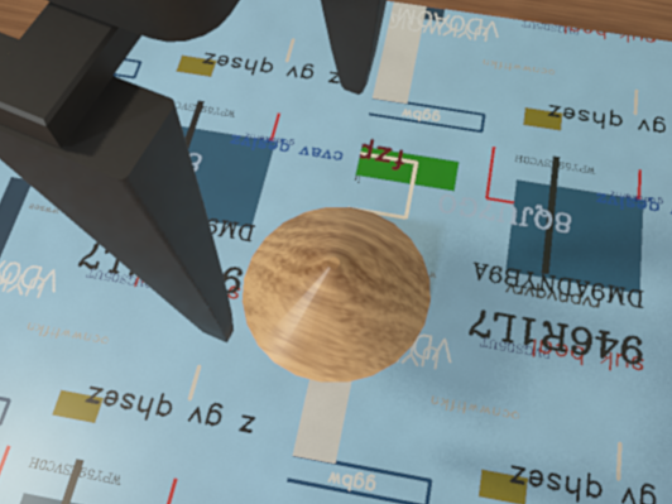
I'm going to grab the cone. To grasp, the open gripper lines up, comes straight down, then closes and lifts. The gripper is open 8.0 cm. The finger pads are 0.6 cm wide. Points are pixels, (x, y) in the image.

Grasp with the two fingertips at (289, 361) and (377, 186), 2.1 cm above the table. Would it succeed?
No.
